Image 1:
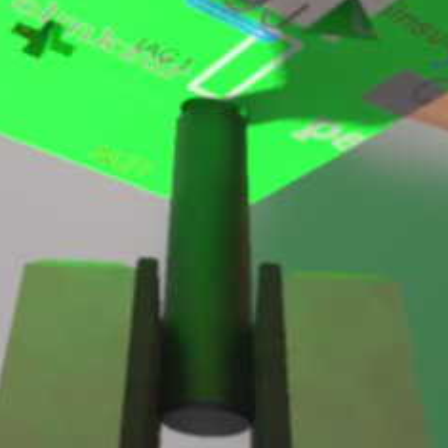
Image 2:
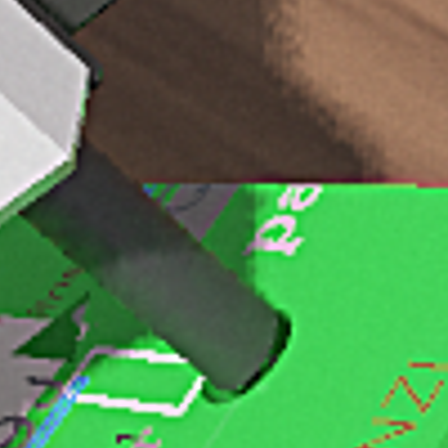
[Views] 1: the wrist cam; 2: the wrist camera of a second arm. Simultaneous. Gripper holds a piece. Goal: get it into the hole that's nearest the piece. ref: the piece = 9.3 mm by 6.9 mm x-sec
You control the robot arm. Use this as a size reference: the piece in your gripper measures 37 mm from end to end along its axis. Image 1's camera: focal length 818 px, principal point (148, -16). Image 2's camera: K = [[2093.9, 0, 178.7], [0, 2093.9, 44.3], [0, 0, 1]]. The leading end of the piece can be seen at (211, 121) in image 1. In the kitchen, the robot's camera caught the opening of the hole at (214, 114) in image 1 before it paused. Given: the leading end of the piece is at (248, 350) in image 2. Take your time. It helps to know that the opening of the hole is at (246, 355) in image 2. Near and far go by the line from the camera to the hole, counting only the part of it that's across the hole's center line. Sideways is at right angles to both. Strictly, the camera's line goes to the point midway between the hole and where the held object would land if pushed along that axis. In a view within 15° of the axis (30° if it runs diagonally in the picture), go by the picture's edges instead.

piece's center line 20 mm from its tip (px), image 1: (208, 258)
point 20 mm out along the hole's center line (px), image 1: (207, 266)
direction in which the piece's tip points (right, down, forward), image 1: [0.07, -0.62, 0.78]
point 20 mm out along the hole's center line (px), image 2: (103, 178)
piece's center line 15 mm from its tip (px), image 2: (115, 231)
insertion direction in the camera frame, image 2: [0.54, 0.72, 0.43]
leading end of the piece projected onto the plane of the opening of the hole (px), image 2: (252, 356)
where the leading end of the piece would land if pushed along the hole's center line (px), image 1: (211, 116)
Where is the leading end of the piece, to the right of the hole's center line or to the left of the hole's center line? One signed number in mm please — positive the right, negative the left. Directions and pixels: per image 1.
0
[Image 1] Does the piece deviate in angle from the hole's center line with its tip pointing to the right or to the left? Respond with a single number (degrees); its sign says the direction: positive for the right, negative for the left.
-2
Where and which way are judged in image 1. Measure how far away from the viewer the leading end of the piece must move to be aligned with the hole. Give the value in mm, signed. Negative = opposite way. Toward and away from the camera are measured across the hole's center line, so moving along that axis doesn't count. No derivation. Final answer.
-1
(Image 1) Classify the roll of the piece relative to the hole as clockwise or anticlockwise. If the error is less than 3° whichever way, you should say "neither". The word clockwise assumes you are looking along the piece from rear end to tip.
anticlockwise
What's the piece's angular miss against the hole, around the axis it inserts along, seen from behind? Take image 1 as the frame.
35 degrees counterclockwise
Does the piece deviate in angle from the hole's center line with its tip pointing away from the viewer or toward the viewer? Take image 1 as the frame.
away
